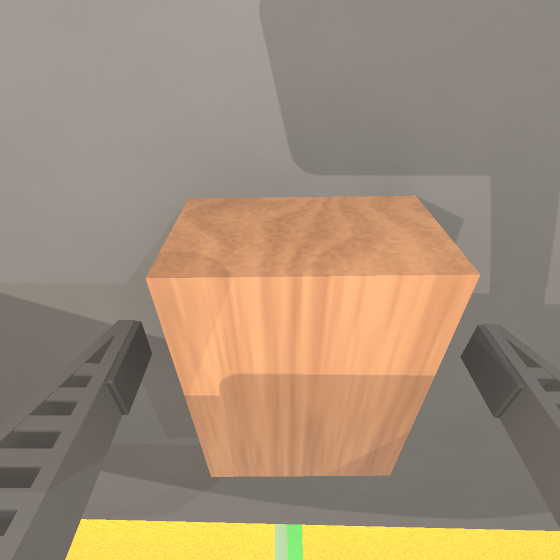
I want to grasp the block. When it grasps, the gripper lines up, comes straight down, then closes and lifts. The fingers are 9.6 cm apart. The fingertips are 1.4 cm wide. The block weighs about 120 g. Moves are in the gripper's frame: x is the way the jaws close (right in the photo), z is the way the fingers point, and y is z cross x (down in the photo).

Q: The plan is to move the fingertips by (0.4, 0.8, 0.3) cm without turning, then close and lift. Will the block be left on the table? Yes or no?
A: No

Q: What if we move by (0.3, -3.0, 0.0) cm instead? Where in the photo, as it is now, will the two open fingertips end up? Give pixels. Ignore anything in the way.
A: (133, 253) and (526, 258)
